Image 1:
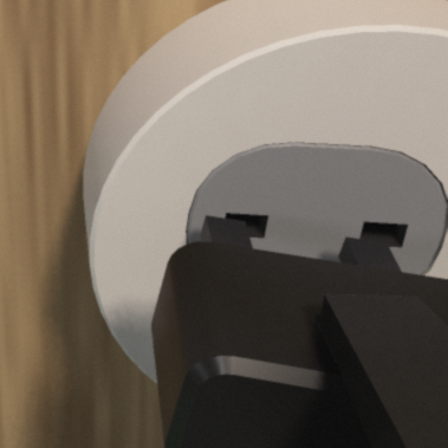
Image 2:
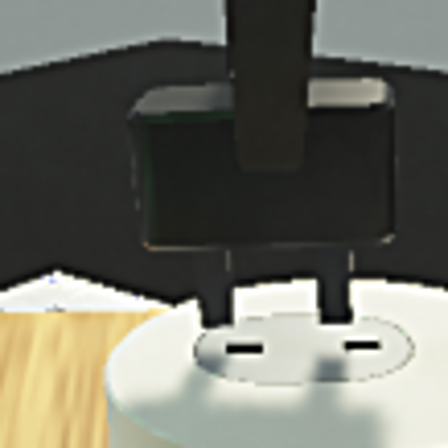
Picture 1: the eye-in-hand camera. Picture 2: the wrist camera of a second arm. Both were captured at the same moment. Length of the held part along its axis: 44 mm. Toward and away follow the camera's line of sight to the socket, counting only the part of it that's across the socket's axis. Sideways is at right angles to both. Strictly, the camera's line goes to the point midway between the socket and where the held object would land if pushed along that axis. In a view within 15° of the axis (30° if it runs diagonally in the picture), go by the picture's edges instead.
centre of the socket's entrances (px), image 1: (313, 230)
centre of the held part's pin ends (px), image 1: (291, 236)
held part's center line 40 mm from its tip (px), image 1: (361, 432)
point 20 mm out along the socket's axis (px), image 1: (352, 306)
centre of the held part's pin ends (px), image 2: (276, 323)
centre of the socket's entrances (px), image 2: (303, 346)
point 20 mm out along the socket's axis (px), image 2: (301, 244)
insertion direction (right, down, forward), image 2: [0.02, 0.94, 0.35]
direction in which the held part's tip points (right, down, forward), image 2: [0.06, 0.92, 0.39]
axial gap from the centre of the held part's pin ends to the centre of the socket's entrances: 4.4 mm
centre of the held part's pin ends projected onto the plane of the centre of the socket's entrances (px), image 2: (277, 344)
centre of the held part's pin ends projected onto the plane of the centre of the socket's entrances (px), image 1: (284, 222)
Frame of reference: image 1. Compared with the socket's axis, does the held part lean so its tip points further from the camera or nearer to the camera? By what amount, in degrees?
nearer, 1°
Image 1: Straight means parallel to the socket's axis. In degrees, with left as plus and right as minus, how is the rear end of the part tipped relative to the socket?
+3°
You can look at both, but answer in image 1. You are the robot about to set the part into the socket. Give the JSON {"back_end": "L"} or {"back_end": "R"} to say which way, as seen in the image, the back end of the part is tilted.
{"back_end": "L"}
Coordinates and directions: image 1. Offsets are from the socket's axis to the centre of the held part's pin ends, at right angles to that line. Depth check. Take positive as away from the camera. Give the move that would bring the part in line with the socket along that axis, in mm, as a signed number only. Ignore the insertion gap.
+3.5
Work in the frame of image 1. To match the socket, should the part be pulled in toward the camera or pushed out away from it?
Pushed out
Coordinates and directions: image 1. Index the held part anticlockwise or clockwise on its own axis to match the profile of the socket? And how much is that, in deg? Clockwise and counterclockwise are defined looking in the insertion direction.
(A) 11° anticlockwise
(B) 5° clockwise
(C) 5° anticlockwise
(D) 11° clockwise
C
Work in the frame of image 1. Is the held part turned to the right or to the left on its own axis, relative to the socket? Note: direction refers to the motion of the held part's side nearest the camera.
right
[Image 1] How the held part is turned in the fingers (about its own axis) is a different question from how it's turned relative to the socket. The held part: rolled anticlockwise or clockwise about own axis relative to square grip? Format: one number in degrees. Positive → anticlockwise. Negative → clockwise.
-8
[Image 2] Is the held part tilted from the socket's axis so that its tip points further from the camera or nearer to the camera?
further
